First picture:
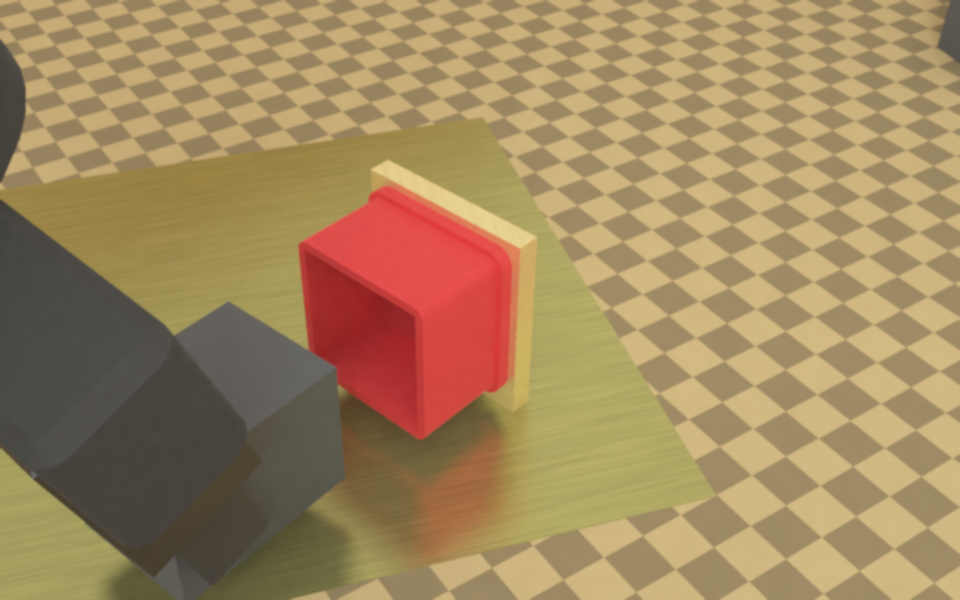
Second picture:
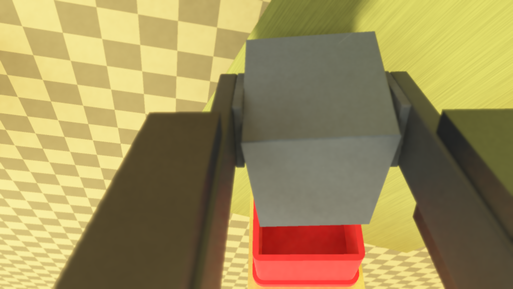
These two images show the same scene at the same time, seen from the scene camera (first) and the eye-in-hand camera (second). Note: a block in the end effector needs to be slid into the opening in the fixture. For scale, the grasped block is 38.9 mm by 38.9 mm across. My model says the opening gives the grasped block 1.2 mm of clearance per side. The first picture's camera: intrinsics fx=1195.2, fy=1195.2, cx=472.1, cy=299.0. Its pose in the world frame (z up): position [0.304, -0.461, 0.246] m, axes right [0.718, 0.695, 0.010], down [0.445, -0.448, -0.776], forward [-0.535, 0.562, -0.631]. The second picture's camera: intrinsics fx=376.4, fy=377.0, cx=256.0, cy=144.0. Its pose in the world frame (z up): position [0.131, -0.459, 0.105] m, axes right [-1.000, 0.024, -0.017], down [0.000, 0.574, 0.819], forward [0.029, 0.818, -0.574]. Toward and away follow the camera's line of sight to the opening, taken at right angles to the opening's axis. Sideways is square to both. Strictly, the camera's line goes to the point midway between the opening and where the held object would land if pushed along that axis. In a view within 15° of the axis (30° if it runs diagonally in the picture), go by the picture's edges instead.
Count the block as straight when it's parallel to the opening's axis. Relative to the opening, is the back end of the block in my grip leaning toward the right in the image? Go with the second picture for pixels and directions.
No
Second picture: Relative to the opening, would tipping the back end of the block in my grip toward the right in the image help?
Yes
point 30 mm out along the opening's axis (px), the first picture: (277, 398)
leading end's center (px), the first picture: (288, 389)
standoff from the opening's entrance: 25.7 mm
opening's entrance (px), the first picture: (361, 341)
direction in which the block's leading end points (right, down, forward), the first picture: [0.64, -0.48, 0.60]
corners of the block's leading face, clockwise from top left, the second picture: (261, 140), (354, 136), (369, 224), (260, 227)
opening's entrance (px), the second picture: (305, 208)
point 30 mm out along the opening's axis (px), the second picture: (308, 174)
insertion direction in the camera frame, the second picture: [0.06, 0.57, 0.82]
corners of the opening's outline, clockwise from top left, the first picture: (304, 249), (415, 316), (418, 432), (315, 363)
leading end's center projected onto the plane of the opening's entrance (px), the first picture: (359, 341)
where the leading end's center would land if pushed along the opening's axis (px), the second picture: (307, 207)
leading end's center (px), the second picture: (310, 178)
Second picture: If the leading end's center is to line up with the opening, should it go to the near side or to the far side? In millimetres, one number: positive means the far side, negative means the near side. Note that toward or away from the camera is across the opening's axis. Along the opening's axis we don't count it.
-0.6
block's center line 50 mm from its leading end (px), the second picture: (313, 90)
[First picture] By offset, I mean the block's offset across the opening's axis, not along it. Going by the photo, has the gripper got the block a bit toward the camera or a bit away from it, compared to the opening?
A bit away from the camera, 0.9 mm.
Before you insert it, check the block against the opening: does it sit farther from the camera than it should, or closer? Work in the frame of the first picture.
Farther
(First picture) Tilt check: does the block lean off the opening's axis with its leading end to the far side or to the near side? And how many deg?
far side, 1.4°
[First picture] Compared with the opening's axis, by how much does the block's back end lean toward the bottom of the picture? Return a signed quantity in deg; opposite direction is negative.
1.5
